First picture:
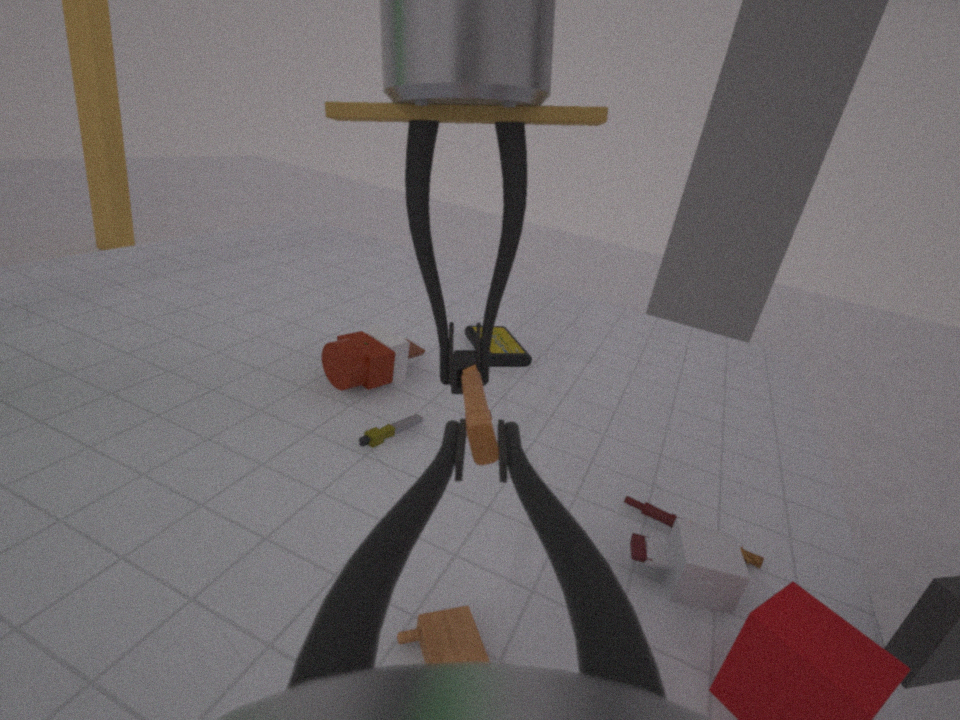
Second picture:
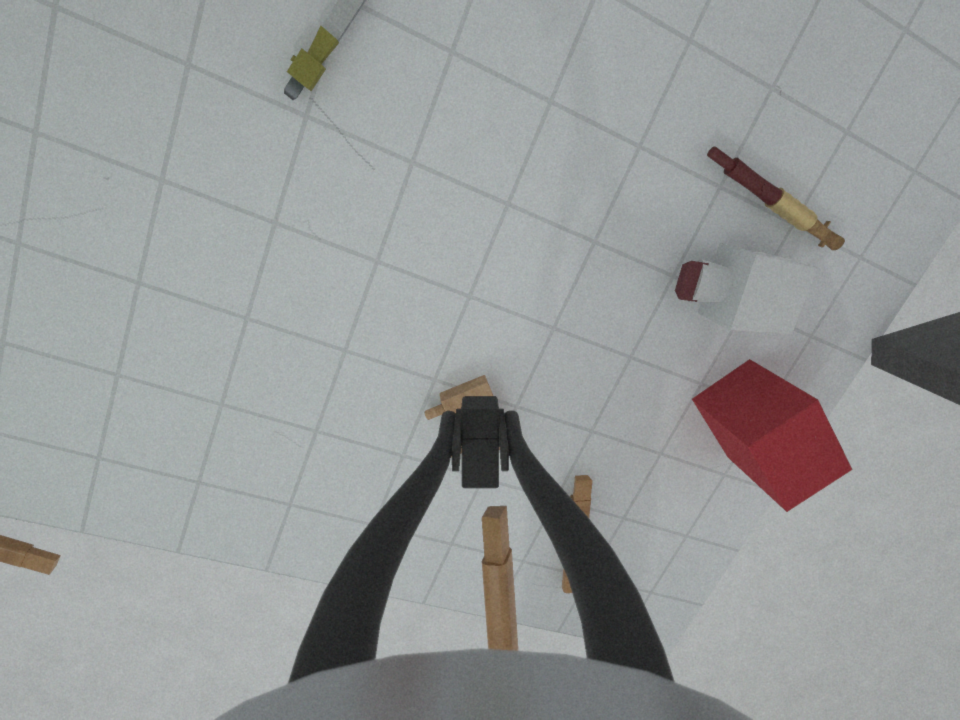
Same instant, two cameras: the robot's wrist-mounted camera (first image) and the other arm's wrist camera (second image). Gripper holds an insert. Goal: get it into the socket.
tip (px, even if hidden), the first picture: (471, 377)
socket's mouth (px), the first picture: (463, 378)
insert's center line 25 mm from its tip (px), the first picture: (474, 391)
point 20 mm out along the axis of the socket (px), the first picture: (461, 392)
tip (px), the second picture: (493, 511)
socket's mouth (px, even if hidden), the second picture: (480, 478)
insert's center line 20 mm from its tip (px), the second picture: (498, 573)
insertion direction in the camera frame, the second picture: [0.00, -0.98, -0.18]
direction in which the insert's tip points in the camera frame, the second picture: [-0.07, -0.99, -0.13]
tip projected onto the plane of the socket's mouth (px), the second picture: (493, 482)
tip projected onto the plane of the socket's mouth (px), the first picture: (472, 371)

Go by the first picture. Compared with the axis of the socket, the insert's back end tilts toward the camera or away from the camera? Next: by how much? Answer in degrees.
3.6° toward

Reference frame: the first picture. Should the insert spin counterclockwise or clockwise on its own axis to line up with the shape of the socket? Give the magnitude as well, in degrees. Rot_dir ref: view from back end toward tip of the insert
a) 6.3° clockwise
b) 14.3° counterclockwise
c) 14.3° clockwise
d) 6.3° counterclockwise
c

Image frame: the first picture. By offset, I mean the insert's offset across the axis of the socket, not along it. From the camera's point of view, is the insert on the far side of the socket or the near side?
The near side

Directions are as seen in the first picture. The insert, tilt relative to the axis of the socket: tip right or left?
left

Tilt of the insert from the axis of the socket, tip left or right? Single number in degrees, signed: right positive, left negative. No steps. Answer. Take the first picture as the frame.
-3.4

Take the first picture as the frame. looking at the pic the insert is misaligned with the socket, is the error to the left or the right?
to the right

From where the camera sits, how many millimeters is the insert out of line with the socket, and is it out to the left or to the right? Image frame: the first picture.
4 mm, to the right

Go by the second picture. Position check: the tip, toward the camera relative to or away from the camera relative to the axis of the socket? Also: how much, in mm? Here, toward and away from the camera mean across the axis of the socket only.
3 mm toward

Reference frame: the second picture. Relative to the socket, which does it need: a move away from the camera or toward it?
away

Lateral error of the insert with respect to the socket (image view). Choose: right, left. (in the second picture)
Right

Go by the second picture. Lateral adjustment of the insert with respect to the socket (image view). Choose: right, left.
Left
